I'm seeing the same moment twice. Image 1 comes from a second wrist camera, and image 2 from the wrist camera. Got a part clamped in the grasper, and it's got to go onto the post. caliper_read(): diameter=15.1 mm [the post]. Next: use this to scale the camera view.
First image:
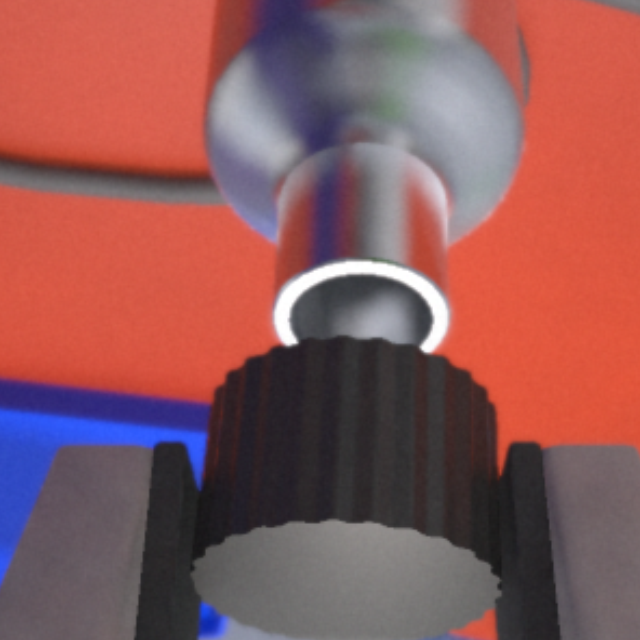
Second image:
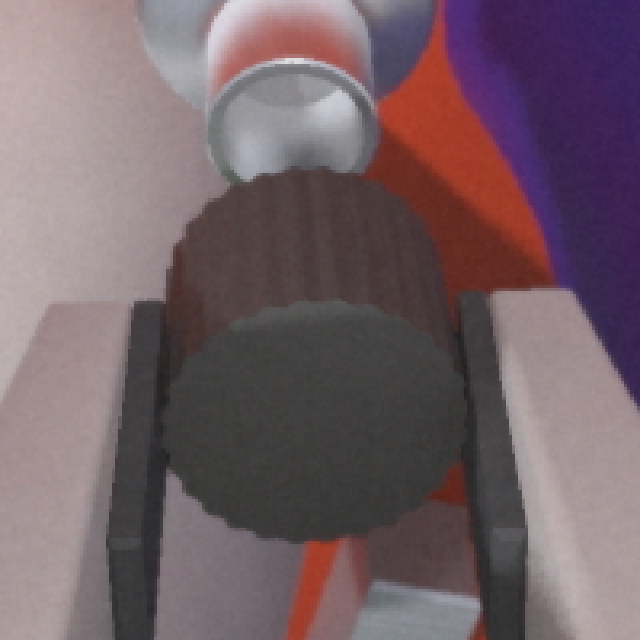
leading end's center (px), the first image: (353, 424)
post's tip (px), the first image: (361, 322)
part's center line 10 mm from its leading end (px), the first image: (347, 543)
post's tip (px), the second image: (292, 135)
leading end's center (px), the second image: (304, 282)
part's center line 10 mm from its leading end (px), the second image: (312, 383)
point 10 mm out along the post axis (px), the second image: (295, 216)
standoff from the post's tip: 13 mm
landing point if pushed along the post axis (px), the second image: (299, 172)
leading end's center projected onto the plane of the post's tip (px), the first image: (355, 291)
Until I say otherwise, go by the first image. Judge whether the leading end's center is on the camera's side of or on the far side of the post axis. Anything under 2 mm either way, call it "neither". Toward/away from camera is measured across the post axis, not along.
camera's side
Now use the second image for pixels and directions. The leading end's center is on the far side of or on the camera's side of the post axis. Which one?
far side
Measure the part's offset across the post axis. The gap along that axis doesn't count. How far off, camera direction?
4 mm too far from the camera.
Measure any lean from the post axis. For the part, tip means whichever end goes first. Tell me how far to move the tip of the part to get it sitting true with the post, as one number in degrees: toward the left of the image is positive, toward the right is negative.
-2°
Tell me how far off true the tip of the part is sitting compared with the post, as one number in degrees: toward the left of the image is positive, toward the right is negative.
2°
